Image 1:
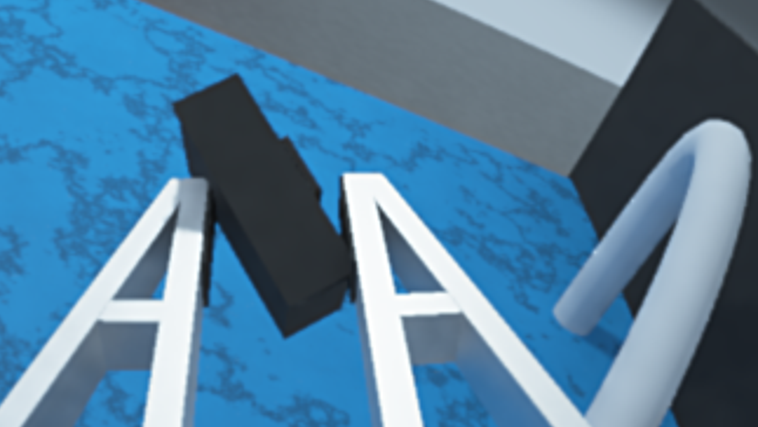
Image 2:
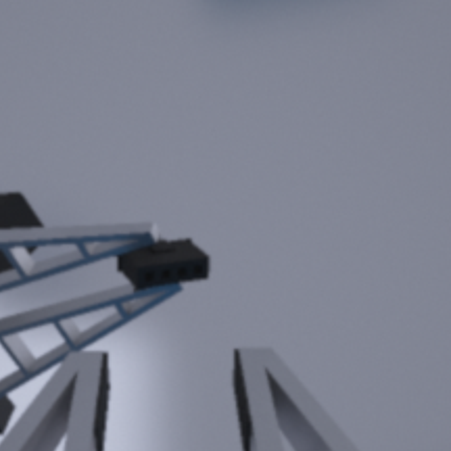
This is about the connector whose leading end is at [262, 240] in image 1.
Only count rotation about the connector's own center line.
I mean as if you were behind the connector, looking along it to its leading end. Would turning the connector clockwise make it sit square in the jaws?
Yes
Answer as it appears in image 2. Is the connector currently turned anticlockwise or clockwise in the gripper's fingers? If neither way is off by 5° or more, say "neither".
Clockwise
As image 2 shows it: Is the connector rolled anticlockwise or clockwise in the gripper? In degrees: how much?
Clockwise, 28.1°
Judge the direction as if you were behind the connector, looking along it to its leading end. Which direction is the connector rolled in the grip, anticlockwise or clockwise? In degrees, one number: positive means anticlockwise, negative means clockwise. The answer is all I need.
28.1
